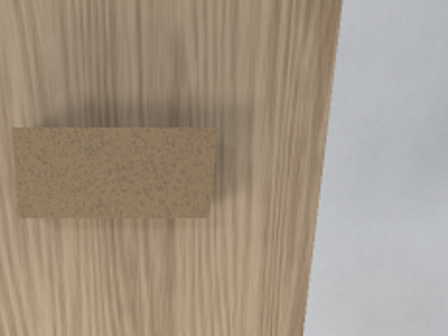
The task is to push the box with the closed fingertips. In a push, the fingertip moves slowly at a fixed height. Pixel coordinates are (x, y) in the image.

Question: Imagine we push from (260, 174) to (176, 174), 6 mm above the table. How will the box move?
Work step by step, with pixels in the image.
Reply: In the image, it goes mostly left.
The center of mass is at (113, 173).
The push's line passes through the center of mass.
Pushing left, through the center of mass, slides it with almost no turn.
Answer: It slides along with almost no turn.
